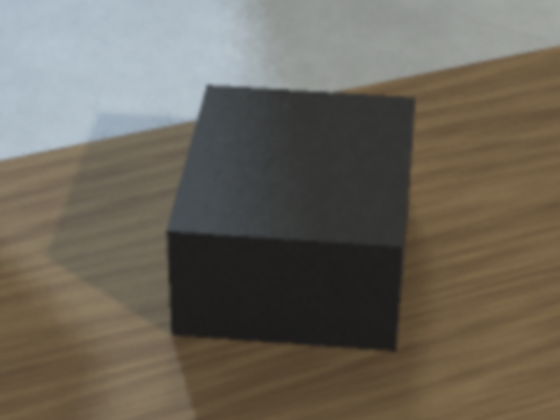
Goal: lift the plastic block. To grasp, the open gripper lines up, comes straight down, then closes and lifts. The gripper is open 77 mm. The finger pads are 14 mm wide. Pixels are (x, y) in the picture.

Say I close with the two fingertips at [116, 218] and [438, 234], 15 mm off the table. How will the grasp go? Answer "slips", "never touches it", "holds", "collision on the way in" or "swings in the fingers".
holds
